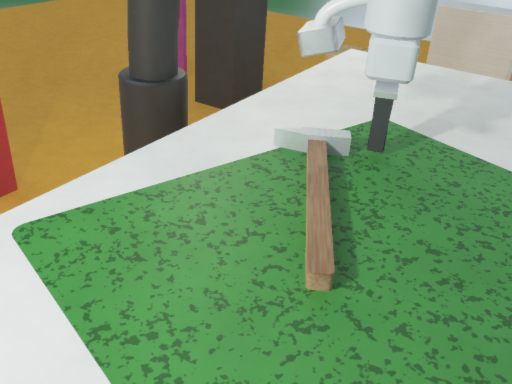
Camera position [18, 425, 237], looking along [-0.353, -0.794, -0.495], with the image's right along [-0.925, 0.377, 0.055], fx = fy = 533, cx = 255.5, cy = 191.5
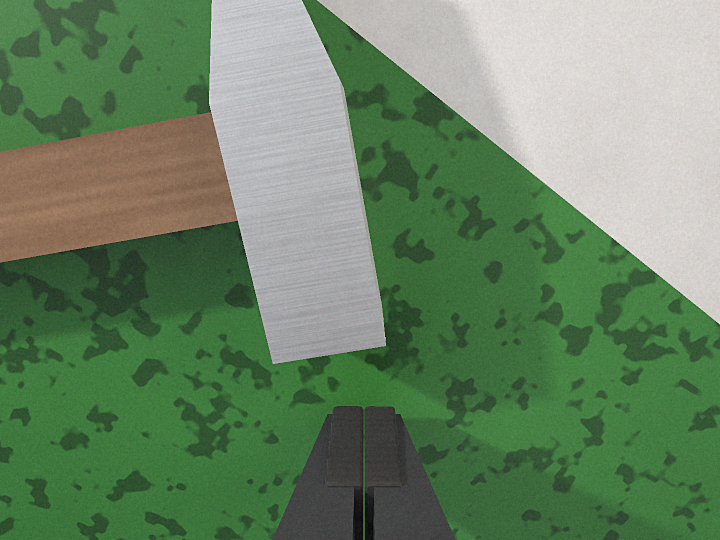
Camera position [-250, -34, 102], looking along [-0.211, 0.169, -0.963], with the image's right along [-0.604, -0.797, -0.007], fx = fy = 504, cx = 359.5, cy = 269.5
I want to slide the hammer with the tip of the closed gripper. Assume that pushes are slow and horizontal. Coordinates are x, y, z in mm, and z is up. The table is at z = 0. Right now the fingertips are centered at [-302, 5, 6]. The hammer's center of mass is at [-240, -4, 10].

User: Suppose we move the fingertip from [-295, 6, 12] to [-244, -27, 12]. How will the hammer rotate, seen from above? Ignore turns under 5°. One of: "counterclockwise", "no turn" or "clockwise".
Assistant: counterclockwise
